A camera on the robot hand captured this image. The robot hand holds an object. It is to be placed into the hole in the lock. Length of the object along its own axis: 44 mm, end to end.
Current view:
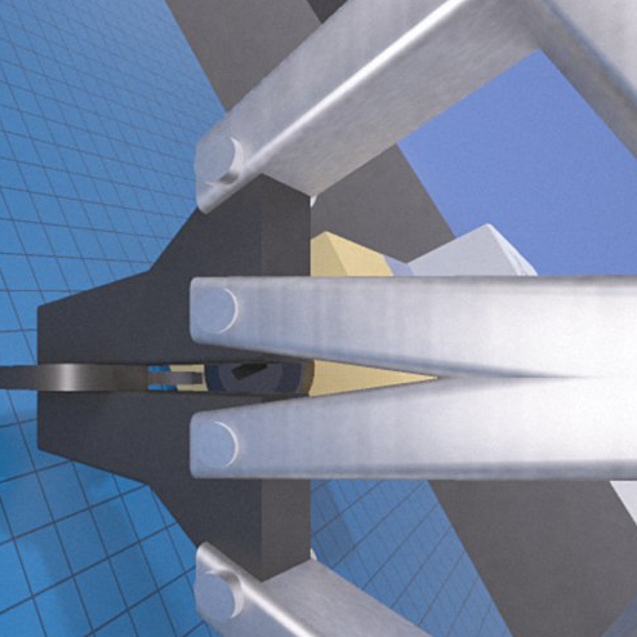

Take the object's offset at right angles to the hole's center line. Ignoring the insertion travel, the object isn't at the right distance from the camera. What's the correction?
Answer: Bring it closer to the camera.
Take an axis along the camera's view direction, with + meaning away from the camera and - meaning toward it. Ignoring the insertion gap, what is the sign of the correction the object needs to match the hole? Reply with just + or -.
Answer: -
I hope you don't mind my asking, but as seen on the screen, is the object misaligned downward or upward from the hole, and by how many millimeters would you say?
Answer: Downward, 2 mm
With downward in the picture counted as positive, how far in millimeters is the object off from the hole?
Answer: +2 mm
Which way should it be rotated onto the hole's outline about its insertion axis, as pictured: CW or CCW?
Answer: CCW
